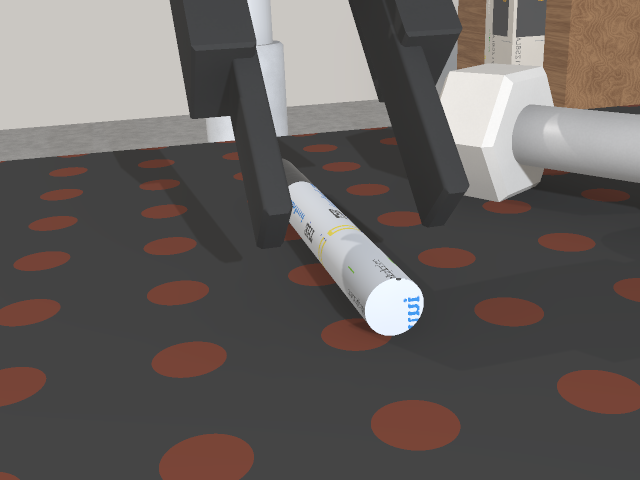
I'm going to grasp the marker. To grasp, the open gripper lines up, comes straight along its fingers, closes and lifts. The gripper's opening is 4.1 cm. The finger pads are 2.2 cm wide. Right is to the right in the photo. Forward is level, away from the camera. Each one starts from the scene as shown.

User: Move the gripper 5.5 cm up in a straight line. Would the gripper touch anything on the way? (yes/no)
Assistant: no

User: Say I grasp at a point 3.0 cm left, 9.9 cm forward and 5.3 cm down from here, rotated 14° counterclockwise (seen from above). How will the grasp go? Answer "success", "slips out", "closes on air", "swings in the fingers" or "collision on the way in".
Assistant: collision on the way in

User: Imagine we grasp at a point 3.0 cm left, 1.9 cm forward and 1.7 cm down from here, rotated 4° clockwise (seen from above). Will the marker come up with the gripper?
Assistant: No

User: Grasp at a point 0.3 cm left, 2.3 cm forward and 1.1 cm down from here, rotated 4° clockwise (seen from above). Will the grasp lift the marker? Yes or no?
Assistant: Yes

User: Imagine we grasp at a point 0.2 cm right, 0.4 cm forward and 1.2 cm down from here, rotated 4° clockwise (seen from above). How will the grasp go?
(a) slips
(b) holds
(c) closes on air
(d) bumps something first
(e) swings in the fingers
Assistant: b

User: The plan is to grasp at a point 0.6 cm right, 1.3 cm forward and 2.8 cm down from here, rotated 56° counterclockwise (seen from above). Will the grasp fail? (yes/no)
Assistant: yes

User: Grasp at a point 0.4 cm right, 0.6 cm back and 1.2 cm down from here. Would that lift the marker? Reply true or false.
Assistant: true

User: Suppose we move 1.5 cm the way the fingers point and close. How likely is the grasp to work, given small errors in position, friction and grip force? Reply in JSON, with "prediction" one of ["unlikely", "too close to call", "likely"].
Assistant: {"prediction": "too close to call"}

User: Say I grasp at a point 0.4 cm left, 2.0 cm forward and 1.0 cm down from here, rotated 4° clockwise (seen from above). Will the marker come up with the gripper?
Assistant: Yes.

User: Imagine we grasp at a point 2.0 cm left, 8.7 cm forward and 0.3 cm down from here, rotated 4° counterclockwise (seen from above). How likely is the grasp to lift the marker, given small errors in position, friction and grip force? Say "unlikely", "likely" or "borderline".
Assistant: unlikely

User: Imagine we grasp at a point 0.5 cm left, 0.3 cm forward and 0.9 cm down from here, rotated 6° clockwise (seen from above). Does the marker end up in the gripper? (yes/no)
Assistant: yes

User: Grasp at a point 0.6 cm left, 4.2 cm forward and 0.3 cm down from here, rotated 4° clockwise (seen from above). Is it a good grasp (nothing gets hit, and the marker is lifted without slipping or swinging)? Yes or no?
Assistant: No

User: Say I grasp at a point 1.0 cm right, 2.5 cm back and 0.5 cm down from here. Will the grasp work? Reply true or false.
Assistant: false
